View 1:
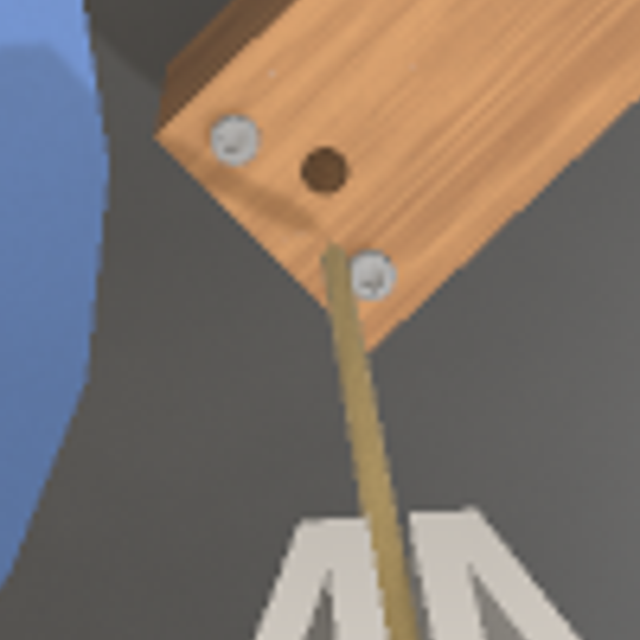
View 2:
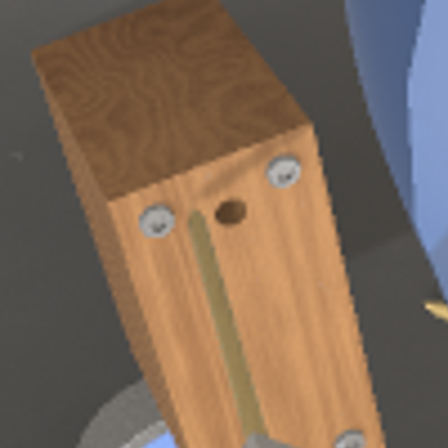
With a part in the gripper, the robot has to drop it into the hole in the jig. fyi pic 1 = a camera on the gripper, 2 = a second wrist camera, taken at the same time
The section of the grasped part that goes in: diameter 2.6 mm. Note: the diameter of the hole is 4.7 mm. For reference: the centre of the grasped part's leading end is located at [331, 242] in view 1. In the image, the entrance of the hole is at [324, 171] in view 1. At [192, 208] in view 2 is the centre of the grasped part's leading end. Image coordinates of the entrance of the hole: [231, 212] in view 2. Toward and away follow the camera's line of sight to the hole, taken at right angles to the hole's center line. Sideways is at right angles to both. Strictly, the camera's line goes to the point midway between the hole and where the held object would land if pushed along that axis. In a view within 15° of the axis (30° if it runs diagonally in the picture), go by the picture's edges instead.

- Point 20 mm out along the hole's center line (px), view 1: [333, 219]
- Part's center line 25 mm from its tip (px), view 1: [353, 366]
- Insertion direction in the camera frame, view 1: [0.02, -0.13, 0.99]
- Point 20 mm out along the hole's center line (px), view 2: [284, 298]
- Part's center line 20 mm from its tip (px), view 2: [215, 290]
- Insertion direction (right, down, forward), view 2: [-0.29, -0.48, 0.83]
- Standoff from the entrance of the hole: 1.3 mm
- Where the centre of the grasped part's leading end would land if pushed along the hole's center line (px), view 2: [189, 203]
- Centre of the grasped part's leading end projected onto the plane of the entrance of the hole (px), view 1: [331, 239]
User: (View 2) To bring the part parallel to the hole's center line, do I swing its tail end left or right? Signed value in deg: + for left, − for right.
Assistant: -8
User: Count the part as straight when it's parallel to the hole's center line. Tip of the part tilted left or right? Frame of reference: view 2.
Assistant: Right
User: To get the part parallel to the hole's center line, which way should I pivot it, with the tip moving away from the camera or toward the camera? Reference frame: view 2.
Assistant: Toward
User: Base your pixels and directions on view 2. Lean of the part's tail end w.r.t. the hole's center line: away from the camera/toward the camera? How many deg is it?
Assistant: 8° toward
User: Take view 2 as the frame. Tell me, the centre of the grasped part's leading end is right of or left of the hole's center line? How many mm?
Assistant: 4.2 mm left
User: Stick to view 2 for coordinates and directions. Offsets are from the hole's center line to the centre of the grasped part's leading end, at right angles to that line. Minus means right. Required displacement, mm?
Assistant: -4.2 mm
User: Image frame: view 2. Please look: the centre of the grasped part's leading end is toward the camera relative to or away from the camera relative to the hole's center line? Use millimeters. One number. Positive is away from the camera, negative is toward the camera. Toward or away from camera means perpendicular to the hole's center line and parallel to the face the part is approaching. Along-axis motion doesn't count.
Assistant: -5.2
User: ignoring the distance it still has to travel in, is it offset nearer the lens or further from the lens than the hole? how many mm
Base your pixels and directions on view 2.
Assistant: nearer the lens, 5.2 mm
